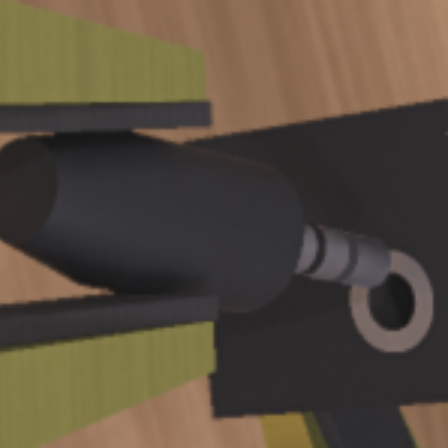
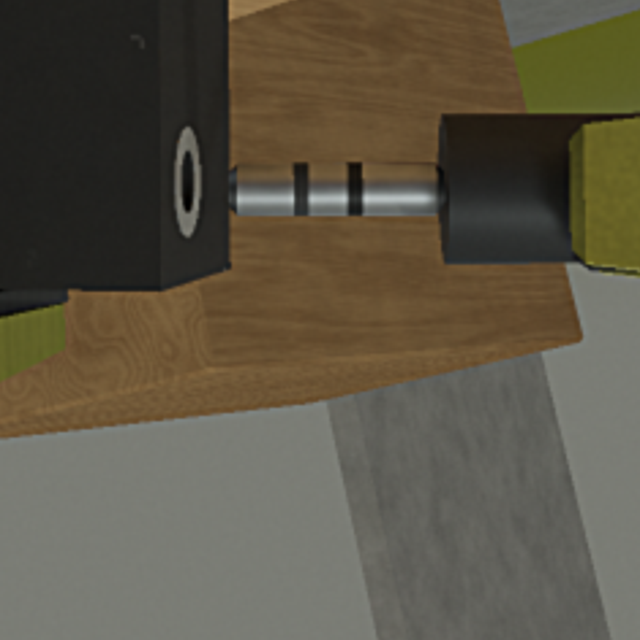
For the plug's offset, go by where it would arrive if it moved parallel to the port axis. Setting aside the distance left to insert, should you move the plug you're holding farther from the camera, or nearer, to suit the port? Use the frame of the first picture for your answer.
Farther

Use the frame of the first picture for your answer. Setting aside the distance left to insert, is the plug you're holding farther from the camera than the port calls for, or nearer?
Nearer

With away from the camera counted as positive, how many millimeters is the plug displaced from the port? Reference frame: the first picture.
-1 mm

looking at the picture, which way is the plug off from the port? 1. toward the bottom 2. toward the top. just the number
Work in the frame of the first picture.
2

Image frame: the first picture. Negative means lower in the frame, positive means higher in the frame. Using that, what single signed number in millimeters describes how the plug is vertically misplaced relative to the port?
+3 mm

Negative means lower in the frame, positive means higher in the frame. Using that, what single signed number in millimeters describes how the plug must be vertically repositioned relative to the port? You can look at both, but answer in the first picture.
-3 mm

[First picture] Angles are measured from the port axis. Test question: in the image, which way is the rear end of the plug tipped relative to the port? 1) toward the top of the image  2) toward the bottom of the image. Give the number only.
1
